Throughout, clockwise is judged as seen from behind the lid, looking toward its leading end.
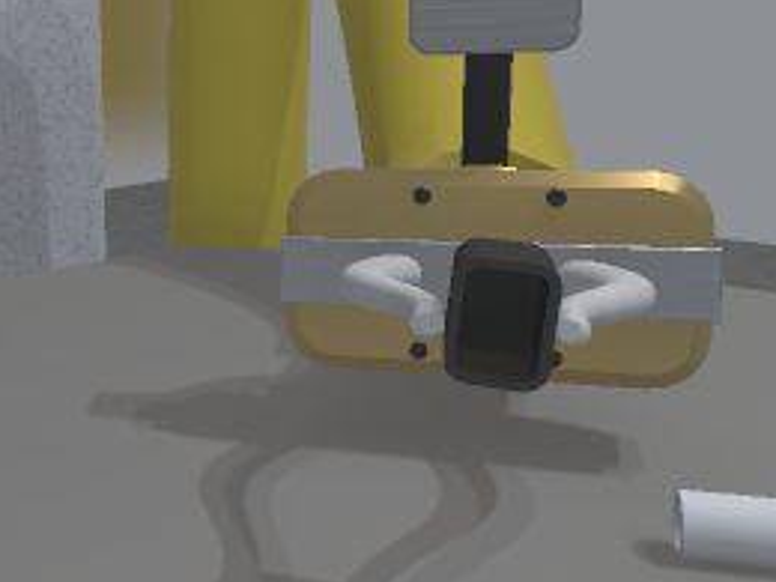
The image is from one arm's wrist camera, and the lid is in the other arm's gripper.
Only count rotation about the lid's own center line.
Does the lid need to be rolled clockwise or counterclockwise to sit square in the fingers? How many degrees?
clockwise, 5.9 degrees

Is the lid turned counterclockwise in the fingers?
yes
